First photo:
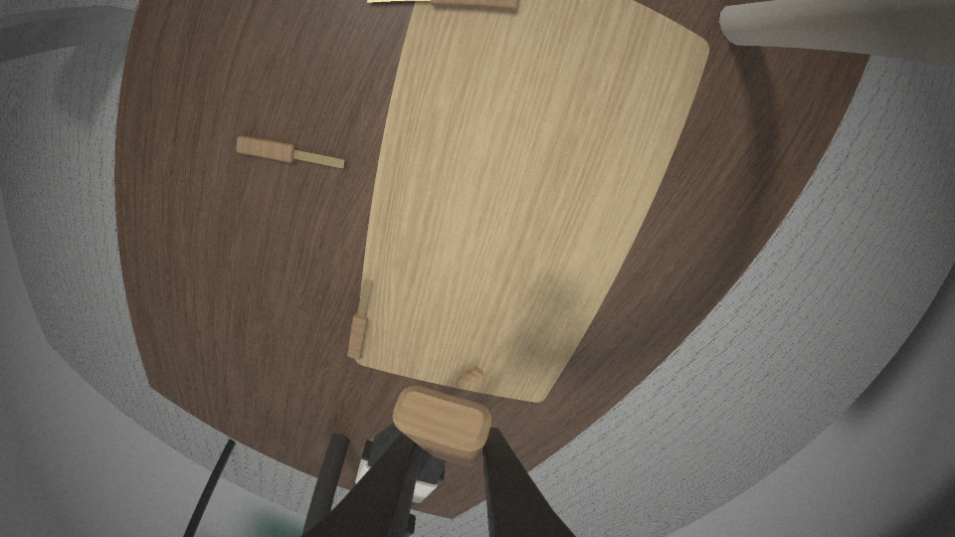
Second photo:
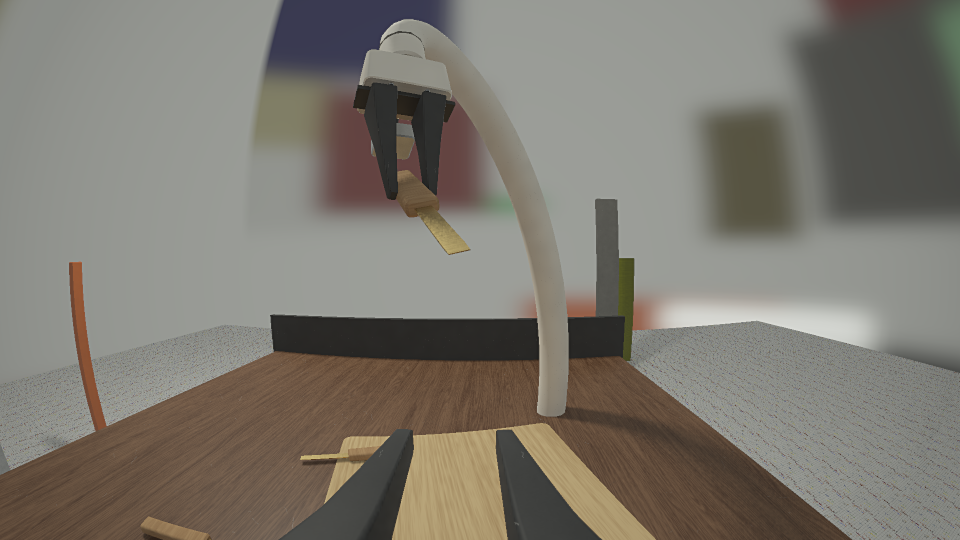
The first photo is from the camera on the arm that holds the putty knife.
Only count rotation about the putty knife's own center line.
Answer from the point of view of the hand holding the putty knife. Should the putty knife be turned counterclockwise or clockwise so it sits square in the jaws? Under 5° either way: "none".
Counterclockwise
